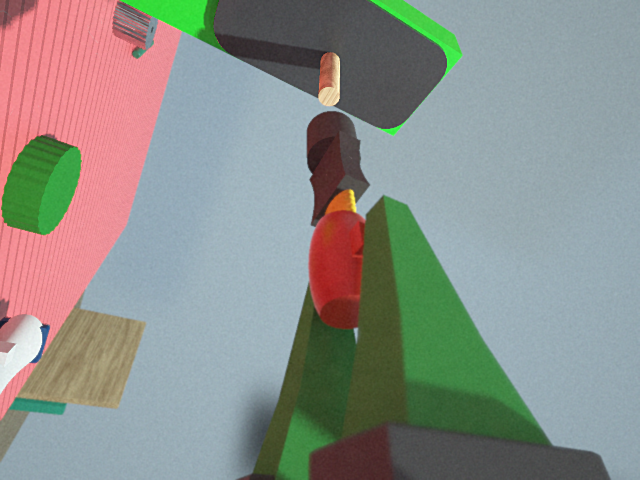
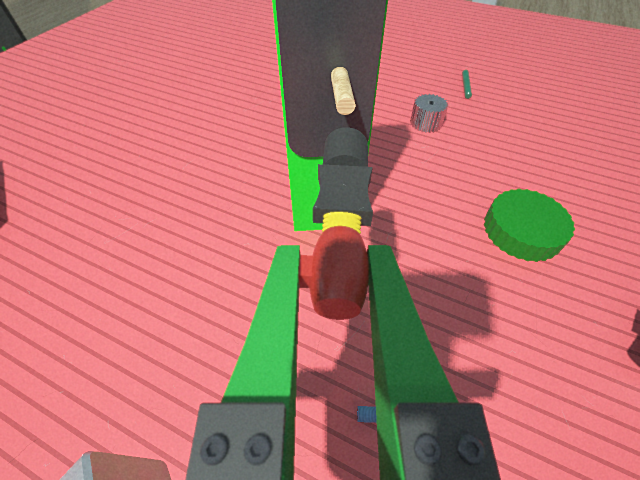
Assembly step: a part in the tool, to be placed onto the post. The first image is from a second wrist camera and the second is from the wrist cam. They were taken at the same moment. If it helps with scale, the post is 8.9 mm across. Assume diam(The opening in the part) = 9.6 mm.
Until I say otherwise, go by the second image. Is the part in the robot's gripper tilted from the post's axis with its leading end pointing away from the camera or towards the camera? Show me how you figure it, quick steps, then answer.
Leading end at (346, 145)
50 mm back along its center line: (341, 239)
If it were straight, that would be at (363, 239)
The difference has a component of 3.0 px towards the camera
At about 1.79 px/mm, that's 3.0 / 1.79 = 1.7 mm
Its rear end leans asin(1.7 / 50) = 2° that way, so its leading end points away from the camera
Answer: away

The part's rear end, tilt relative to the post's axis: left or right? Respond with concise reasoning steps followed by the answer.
Leading end at (346, 145)
50 mm back along its center line: (341, 239)
If it were straight, that would be at (363, 239)
The difference has a component of 22.2 px left
At about 3.0 px/mm, that's 22.2 / 3.0 = 7.4 mm
Its rear end leans asin(7.4 / 50) = 9° that way, so its leading end points right
Answer: left
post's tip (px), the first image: (329, 96)
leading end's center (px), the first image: (330, 133)
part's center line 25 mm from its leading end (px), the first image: (335, 174)
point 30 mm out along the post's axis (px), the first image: (327, 143)
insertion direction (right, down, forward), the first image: [0.03, -0.80, 0.59]
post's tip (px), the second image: (345, 106)
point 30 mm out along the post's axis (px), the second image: (354, 147)
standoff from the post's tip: 28.0 mm
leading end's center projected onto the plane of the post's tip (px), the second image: (339, 107)
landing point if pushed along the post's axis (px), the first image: (331, 90)
